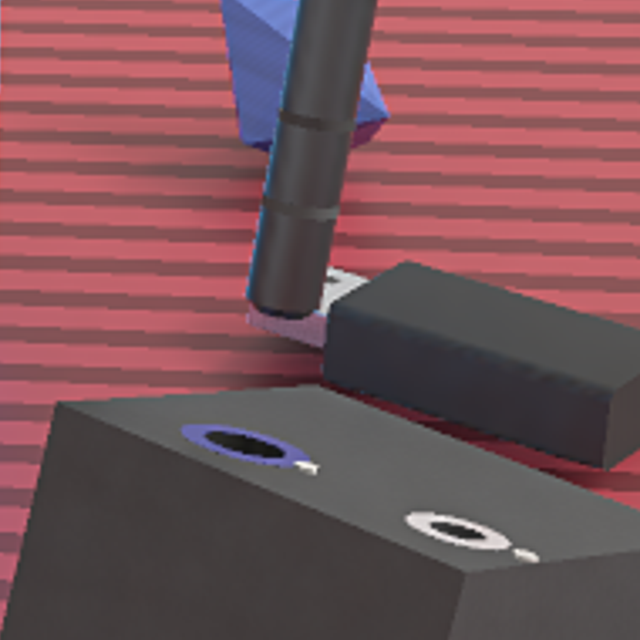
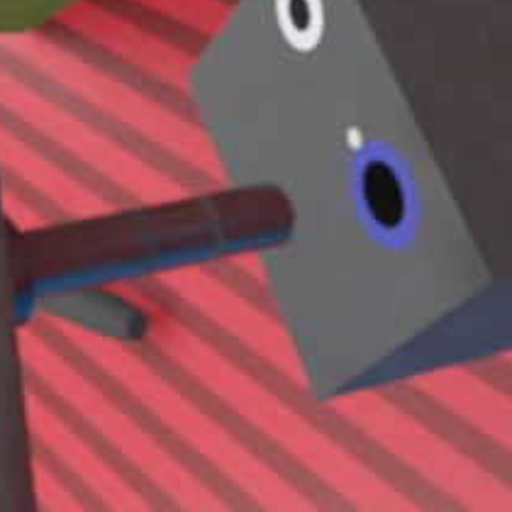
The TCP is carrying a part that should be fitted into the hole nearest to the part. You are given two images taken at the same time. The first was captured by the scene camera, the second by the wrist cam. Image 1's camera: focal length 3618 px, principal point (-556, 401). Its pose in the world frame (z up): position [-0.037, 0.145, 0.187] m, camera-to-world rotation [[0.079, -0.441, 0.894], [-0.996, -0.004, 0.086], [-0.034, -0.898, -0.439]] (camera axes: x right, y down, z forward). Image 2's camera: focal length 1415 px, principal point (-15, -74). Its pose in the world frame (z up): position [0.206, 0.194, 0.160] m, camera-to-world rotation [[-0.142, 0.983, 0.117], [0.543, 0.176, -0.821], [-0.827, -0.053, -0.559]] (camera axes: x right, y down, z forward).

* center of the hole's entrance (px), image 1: (244, 445)
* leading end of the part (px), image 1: (280, 312)
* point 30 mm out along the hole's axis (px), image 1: (331, 105)
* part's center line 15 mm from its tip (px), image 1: (312, 140)
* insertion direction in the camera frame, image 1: [-0.18, 0.95, 0.26]
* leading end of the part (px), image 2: (280, 212)
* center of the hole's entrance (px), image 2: (383, 193)
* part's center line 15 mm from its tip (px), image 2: (151, 239)
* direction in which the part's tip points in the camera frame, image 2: [0.90, -0.09, 0.42]
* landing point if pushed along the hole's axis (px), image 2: (382, 191)
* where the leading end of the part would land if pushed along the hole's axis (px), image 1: (246, 446)

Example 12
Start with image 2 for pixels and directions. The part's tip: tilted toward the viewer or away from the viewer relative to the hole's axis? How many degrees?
away, 5°

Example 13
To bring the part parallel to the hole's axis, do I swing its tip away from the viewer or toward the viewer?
toward
